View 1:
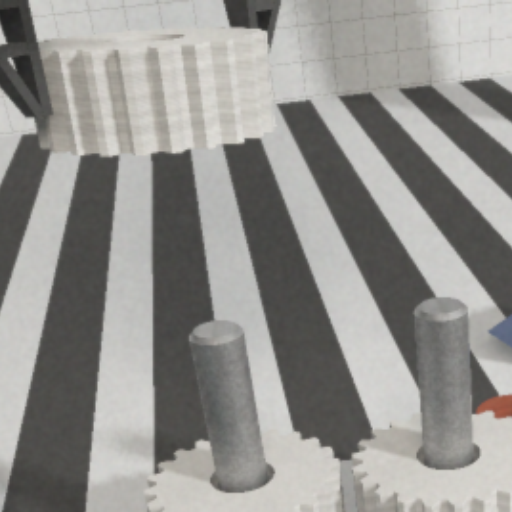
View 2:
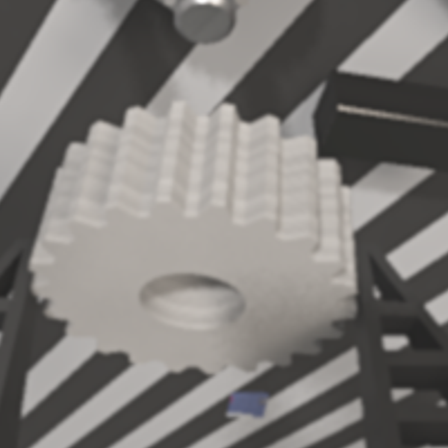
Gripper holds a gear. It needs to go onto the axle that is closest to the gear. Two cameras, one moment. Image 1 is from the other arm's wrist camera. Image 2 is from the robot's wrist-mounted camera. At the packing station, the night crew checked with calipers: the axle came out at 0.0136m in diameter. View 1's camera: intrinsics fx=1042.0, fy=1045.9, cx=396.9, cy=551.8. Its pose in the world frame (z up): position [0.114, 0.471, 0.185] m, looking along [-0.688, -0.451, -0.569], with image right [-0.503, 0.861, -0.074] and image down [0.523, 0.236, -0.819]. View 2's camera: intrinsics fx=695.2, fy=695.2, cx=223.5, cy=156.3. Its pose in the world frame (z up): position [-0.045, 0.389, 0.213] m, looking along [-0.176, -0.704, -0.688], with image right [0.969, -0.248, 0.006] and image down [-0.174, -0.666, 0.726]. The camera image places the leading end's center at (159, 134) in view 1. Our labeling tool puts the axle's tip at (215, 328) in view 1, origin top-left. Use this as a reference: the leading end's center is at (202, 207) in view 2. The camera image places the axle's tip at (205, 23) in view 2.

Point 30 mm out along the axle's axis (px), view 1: (193, 206)
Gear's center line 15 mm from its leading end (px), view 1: (148, 61)
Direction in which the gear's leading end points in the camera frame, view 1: [0.04, 0.86, 0.51]
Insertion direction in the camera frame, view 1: [0.07, 0.82, 0.57]
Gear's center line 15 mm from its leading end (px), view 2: (195, 278)
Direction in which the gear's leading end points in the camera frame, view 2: [0.07, -0.74, 0.67]
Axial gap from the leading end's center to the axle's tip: 45 mm
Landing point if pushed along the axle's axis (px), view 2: (205, 53)
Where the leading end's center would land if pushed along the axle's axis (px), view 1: (195, 321)
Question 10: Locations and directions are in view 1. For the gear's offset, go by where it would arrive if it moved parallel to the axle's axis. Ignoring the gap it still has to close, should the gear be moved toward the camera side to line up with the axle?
Yes
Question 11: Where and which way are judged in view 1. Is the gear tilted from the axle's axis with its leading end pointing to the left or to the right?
Left
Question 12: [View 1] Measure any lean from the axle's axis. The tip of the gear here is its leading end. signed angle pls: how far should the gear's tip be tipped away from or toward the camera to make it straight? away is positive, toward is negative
+4°
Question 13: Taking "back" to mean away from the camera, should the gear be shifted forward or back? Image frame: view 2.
forward
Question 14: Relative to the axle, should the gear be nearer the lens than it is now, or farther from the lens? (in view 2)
Nearer
